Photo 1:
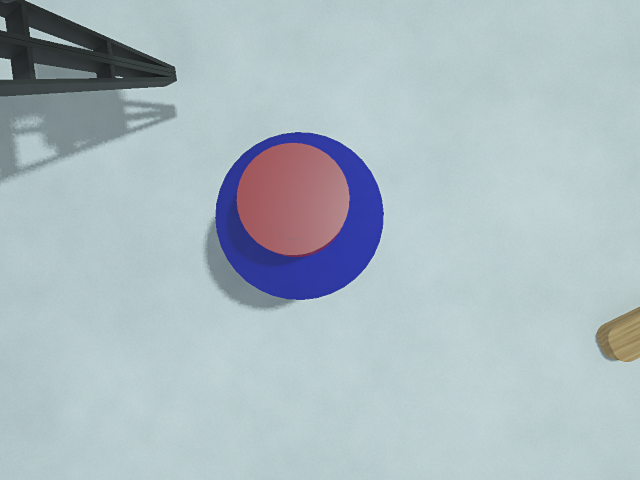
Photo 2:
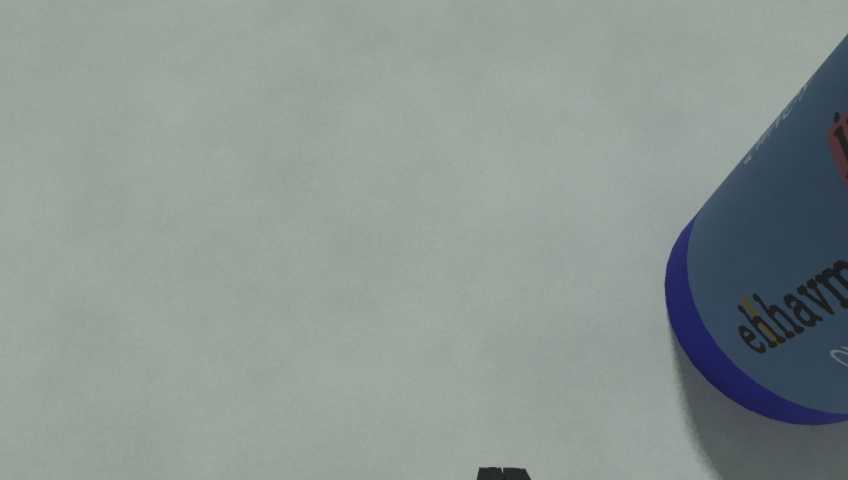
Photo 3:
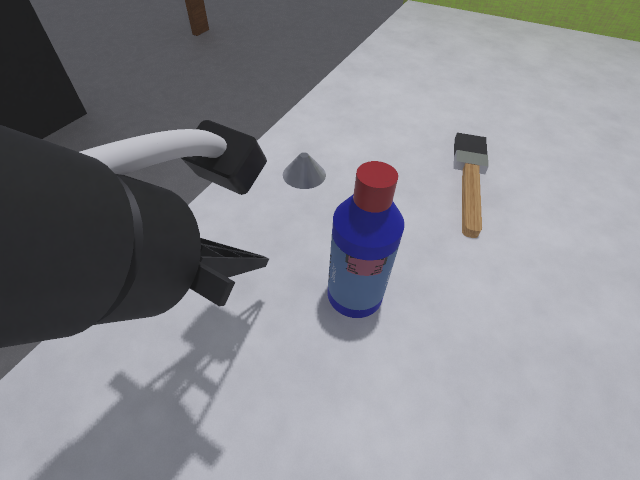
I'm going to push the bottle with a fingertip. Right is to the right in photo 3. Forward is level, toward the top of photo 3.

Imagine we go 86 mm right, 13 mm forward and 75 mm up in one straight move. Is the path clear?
No.
